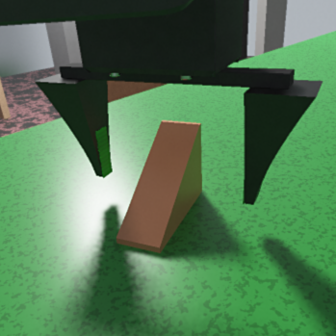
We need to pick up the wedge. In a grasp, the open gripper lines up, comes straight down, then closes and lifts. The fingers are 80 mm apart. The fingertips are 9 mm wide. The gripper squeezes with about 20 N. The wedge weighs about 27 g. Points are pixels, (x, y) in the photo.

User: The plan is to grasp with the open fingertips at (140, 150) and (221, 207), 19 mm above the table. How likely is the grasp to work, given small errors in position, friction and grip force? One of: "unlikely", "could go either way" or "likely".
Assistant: likely
